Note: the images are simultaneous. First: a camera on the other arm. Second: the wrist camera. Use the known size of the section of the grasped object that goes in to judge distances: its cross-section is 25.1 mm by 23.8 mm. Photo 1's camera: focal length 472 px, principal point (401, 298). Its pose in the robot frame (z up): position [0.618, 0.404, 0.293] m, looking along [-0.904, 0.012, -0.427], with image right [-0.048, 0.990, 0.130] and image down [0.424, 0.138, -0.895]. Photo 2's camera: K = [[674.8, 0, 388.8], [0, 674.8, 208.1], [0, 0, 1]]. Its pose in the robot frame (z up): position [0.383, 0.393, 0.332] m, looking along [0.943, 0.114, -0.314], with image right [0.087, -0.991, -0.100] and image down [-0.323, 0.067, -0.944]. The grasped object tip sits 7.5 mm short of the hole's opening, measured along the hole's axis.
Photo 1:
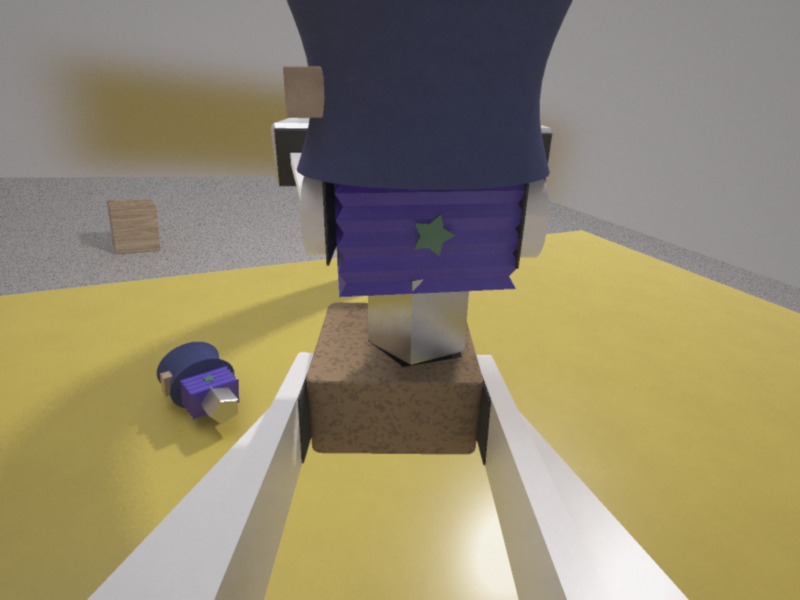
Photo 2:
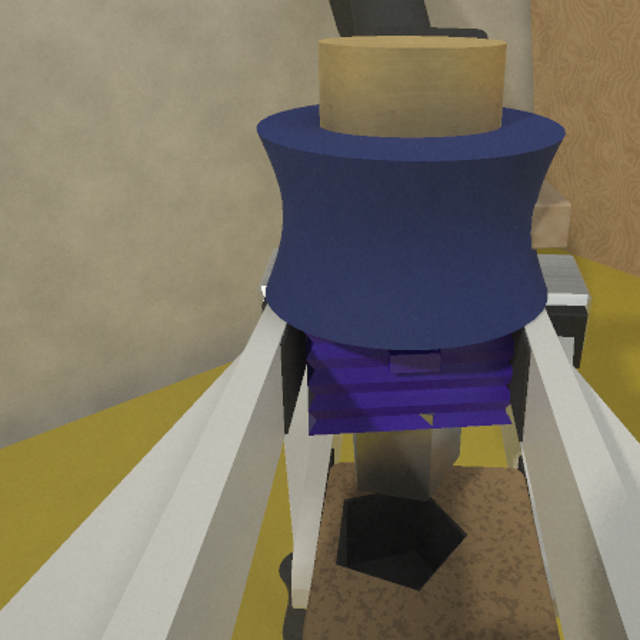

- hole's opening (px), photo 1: (417, 341)
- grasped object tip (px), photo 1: (417, 339)
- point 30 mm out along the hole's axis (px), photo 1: (421, 244)
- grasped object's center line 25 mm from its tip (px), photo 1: (420, 250)
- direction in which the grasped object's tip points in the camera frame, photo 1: [-0.01, 0.91, 0.41]
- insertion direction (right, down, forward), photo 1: [-0.02, 0.91, 0.42]
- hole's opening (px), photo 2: (397, 532)
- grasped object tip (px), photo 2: (401, 463)
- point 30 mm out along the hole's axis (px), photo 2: (399, 413)
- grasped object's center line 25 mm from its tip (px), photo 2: (404, 368)
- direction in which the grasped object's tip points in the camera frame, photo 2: [-0.02, 0.94, 0.34]
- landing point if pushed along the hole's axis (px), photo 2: (401, 490)
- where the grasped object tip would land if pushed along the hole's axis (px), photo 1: (417, 363)
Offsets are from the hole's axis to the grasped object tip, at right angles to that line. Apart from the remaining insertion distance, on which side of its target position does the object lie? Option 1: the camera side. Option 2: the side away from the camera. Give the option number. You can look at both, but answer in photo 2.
2
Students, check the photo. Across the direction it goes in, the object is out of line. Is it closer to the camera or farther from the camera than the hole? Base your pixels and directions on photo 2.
Farther
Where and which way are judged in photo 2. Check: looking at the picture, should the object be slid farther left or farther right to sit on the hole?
Farther left
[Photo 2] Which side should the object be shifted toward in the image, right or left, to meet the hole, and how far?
Left, 0.7 mm
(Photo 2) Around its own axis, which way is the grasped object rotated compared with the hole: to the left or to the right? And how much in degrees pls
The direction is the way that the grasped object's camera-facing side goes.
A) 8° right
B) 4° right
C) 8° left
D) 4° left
A
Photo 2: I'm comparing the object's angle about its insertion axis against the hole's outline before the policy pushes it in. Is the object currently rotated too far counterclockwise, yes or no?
Yes.
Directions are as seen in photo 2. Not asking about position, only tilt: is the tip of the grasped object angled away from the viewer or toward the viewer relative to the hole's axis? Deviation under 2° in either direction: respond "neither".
neither
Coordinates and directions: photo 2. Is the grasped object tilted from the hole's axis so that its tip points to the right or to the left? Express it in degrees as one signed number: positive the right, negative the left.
0
